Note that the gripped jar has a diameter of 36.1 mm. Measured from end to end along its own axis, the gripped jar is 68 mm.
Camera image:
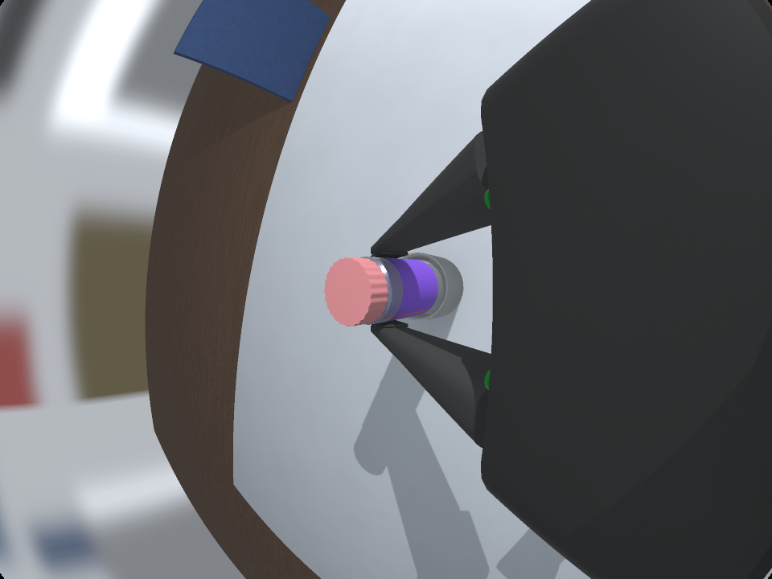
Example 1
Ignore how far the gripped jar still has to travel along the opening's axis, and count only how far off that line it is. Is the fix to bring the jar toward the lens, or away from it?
Away from the lens, 5 mm.
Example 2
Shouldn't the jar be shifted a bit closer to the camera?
No
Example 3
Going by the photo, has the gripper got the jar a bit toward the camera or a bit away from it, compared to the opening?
A bit toward the camera, 5 mm.
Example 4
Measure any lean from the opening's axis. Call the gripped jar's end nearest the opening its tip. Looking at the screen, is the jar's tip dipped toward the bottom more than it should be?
No
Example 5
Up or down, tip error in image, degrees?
Up 2°
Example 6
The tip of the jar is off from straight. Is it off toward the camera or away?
toward
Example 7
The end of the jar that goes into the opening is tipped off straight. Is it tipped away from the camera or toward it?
toward
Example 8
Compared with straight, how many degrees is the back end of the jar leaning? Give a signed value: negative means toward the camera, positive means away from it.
+5°
